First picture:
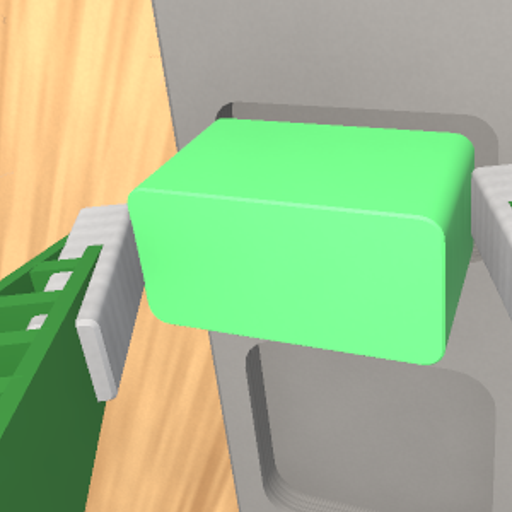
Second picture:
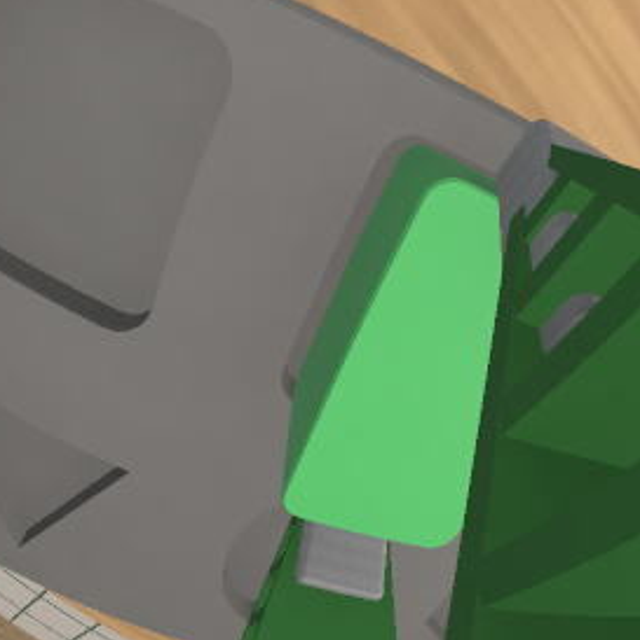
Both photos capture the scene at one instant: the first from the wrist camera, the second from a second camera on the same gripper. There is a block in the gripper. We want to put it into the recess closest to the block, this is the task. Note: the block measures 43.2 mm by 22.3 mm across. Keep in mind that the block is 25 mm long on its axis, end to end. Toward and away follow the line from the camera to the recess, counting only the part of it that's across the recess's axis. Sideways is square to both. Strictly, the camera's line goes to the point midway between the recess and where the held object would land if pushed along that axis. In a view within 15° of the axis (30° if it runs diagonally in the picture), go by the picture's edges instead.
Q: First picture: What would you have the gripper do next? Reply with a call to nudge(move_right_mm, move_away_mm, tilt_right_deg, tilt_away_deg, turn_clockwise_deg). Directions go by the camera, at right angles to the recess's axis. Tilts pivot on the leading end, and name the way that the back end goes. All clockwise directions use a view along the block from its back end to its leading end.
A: nudge(1.1, -0.5, 0, 0, 0)
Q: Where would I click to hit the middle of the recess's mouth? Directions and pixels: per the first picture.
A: (351, 182)
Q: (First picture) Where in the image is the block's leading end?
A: (339, 188)
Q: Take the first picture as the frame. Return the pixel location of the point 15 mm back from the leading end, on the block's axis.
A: (307, 236)
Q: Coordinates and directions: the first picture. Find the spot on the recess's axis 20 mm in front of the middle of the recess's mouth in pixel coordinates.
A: (309, 246)
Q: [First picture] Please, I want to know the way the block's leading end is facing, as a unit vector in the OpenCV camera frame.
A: [0.30, -0.41, 0.86]
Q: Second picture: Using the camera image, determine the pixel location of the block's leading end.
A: (411, 305)
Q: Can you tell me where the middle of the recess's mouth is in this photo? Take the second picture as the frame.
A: (405, 304)
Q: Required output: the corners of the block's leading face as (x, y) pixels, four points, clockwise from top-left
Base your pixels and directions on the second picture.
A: (408, 137), (546, 206), (418, 437), (289, 395)
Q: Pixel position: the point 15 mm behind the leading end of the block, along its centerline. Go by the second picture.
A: (425, 356)
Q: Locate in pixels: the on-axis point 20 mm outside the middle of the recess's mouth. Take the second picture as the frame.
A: (422, 372)
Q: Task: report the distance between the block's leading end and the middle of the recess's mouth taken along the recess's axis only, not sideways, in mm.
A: 3
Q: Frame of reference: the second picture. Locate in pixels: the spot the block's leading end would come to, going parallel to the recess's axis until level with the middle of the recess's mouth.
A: (409, 298)
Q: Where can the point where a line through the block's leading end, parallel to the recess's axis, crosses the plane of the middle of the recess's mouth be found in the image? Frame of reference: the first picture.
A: (344, 180)
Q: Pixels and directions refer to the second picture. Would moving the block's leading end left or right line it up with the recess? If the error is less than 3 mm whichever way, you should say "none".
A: none
